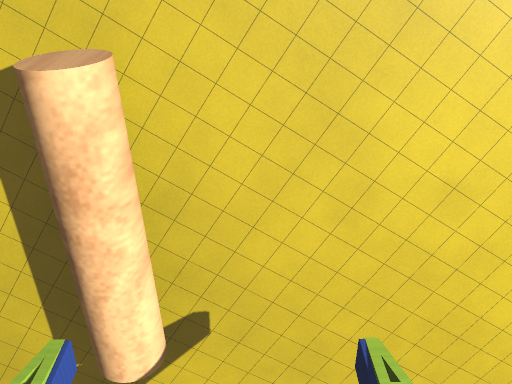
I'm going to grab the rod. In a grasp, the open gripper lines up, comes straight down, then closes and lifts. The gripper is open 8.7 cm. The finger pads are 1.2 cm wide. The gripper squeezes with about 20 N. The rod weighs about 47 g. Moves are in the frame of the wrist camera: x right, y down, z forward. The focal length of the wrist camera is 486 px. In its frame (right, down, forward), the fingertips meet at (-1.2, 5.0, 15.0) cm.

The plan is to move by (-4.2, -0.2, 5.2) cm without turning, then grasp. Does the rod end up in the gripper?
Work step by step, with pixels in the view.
Open fingertips: (19, 306) and (229, 305)
Their height above the table: 0.6 cm
Way in: clear.
The fingers overlap it by 2.3 cm from their tips.
Width at the pads: 2.8 cm
Once gripped, the pads press on it head-on.
Weight: about 47 g
Center of mass: (104, 231), 4.2 cm horizontally from the middle of where it's gripped
The pads can hold that.
Answer: Yes.

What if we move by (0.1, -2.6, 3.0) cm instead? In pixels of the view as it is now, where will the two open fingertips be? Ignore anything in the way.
(108, 257) and (343, 256)

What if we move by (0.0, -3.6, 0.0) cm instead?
(74, 237) and (356, 237)
